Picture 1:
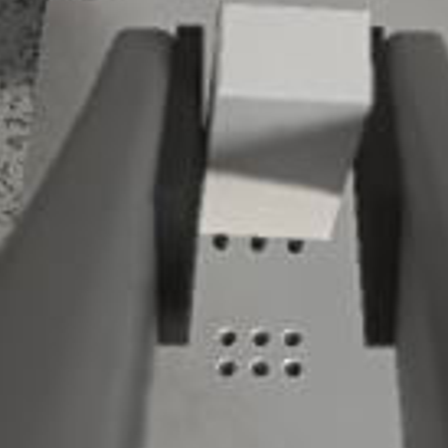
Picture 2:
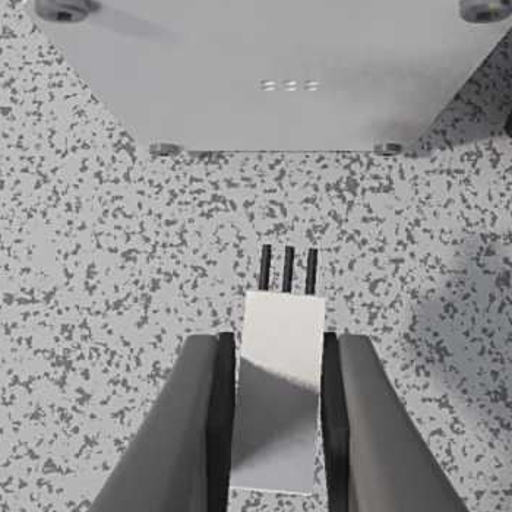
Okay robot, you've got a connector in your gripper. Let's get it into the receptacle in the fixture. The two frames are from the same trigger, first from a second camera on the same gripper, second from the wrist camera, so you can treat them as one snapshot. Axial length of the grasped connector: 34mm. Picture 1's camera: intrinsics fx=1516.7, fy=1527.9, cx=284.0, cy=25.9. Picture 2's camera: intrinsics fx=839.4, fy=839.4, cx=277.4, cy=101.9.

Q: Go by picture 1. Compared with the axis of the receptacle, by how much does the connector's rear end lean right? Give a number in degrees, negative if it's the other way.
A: 5

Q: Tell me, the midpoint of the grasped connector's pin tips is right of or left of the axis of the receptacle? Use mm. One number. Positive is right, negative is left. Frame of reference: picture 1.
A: 0.0

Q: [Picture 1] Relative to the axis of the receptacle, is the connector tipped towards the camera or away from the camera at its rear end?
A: towards

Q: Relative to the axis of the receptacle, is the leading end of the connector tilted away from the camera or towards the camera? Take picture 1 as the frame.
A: away
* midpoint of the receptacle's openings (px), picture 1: [259, 352]
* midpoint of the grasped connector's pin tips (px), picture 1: [258, 227]
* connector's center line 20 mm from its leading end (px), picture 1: [277, 131]
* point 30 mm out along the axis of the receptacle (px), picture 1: [258, 204]
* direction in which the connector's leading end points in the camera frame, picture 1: [-0.10, 0.51, 0.86]
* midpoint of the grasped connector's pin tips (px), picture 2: [290, 249]
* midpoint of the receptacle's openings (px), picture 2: [289, 85]
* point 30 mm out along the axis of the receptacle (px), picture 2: [289, 276]
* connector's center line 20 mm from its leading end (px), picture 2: [278, 386]
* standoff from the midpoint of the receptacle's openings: 25.9 mm
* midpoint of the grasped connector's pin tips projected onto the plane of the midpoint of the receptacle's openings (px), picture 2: [289, 85]
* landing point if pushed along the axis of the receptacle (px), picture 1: [259, 352]

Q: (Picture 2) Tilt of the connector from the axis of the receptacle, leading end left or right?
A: right

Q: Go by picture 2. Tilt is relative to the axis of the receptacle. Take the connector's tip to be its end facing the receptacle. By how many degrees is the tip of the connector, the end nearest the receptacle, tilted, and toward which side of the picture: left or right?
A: 5° to the right
